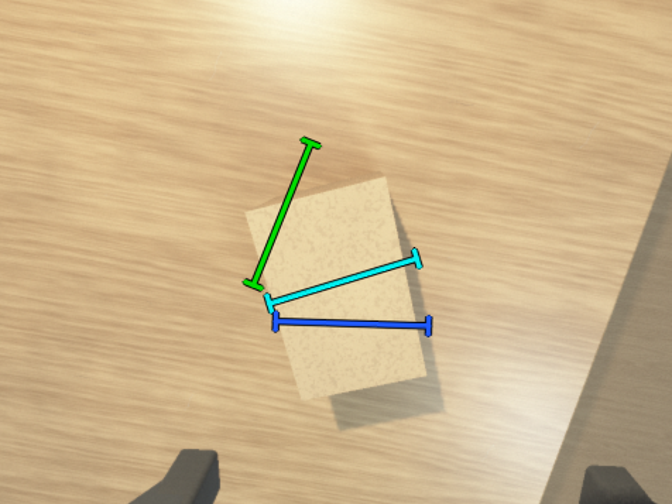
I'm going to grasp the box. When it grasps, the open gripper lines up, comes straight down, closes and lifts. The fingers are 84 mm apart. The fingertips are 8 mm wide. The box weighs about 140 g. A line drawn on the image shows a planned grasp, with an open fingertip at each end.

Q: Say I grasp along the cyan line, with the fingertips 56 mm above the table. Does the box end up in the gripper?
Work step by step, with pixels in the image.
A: Open fingertips: [269, 303] and [416, 258]
Way in: clear.
The fingers overlap it by 28 mm from their tips.
Width at the pads: 66 mm
Once gripped, the pads press on it about 5° from head-on.
Weight: about 140 g
Center of mass: [343, 277], 2 mm horizontally from the middle of where it's gripped
The pads can hold that.
Answer: Yes
